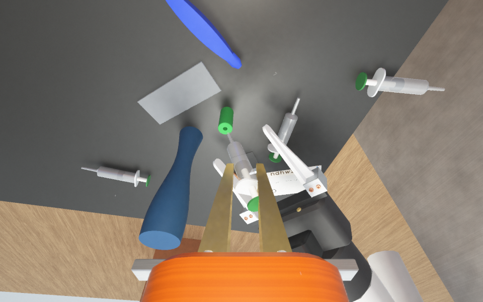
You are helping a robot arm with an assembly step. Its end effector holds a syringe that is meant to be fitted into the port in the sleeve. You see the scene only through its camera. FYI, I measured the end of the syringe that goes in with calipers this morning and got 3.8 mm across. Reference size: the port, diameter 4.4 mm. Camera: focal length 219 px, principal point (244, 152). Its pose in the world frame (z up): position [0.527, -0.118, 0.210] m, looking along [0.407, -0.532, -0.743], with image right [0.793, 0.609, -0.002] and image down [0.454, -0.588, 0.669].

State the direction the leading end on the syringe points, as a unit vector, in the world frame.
[-0.25, -0.18, -0.95]
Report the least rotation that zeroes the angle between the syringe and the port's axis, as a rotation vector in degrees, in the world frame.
[10, -15, 0]
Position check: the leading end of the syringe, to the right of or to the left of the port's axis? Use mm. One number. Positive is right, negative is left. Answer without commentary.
3.5
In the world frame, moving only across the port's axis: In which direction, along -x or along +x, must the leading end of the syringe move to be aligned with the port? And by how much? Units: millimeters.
2.3 mm -x
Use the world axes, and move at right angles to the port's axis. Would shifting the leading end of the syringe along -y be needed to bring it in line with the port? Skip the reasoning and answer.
yes
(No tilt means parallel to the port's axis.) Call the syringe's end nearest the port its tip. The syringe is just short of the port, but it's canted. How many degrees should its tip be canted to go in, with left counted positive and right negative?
-18°
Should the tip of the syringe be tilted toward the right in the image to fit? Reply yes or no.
yes
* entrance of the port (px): (225, 128)
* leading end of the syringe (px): (228, 133)
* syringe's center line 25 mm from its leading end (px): (235, 149)
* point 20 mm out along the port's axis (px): (223, 141)
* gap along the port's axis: 8.9 mm
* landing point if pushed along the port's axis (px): (228, 128)
